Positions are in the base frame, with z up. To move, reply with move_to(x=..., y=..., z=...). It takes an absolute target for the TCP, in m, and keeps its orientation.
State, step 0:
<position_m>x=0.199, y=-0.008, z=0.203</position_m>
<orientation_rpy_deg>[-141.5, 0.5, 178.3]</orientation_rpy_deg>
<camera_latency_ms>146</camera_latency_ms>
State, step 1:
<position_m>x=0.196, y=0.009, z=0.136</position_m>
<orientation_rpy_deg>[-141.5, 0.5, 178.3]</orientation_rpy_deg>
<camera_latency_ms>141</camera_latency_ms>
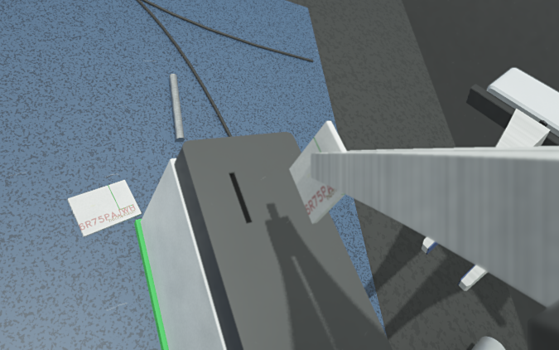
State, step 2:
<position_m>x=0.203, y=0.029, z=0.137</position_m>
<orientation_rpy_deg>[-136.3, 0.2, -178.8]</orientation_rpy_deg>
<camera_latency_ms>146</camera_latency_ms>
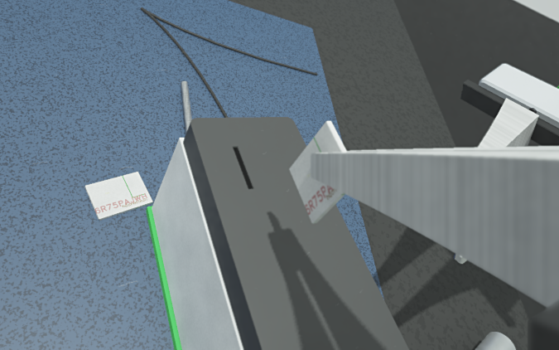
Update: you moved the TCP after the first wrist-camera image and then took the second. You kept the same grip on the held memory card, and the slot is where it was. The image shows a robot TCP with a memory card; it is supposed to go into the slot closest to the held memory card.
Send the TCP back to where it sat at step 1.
move_to(x=0.196, y=0.009, z=0.136)

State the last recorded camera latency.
146 ms
